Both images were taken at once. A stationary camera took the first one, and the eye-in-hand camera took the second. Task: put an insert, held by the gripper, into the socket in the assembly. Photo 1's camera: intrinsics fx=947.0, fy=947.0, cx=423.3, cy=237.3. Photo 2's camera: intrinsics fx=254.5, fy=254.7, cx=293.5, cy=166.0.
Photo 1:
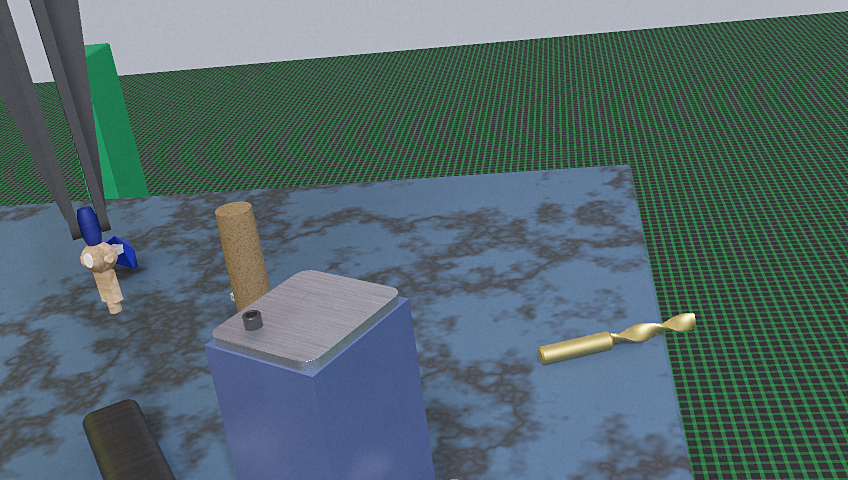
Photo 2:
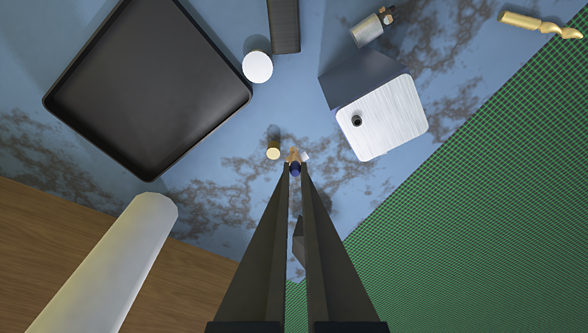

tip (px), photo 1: (116, 311)
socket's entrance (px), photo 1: (251, 314)
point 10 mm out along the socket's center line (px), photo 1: (246, 293)
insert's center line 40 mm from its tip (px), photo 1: (84, 210)
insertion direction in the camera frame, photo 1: [0.12, 0.90, 0.42]
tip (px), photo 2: (294, 149)
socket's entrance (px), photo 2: (357, 122)
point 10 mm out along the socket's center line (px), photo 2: (360, 127)
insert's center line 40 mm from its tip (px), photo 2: (295, 172)
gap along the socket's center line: 24.2 mm
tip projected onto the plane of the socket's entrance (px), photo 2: (294, 135)
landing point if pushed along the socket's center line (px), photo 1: (132, 365)
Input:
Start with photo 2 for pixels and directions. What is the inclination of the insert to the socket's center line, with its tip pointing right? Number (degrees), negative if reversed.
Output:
-2
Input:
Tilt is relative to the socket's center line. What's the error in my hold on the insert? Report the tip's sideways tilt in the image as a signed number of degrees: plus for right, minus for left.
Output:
-2°
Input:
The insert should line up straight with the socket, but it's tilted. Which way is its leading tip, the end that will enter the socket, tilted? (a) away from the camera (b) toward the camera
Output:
a
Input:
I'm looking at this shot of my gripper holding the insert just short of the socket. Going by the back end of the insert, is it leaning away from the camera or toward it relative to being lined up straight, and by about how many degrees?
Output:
Toward the camera, 8°
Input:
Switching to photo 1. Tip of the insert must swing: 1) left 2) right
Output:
1
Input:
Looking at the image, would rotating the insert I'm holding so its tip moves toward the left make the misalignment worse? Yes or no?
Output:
No
